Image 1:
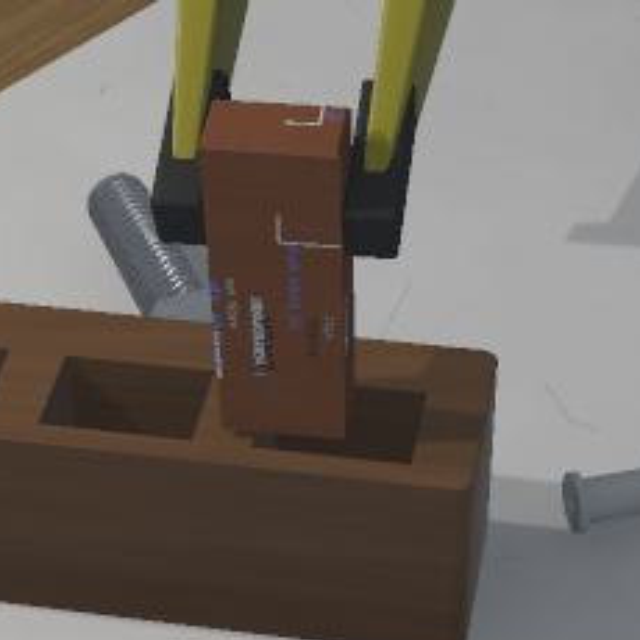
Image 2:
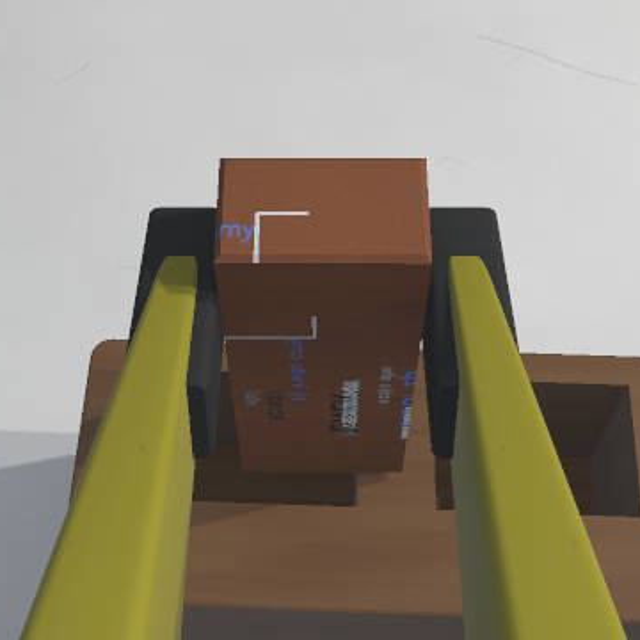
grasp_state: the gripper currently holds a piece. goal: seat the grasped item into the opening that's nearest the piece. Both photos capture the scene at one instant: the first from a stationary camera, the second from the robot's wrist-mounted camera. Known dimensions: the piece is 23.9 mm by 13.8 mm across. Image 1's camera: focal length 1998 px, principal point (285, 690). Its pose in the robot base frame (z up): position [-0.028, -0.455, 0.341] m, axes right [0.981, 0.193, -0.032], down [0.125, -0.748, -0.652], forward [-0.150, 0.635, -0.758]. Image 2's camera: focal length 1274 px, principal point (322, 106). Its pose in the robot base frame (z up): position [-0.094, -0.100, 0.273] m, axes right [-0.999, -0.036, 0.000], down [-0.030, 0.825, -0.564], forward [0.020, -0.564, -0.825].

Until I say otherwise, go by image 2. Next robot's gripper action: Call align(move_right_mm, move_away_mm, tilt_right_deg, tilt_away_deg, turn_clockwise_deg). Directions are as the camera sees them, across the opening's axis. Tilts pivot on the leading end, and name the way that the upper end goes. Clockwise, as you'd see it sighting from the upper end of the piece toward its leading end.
align(-9.8, 0.1, 0, -2, 2)
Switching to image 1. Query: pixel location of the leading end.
(289, 412)
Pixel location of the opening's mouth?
(340, 419)
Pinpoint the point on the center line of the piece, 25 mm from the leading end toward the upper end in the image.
(284, 311)
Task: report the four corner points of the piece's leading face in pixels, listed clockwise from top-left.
(237, 385), (351, 394), (342, 439), (226, 429)
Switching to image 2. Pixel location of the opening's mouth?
(258, 436)
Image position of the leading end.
(322, 429)
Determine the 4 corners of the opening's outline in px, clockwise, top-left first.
(166, 369), (359, 375), (357, 507), (151, 499)
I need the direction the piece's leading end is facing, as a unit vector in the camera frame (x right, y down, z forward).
[0.00, 0.59, 0.81]
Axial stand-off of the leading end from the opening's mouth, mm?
1 mm
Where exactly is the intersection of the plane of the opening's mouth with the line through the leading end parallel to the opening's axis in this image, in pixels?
(322, 432)
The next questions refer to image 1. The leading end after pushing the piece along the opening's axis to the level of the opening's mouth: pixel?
(289, 417)
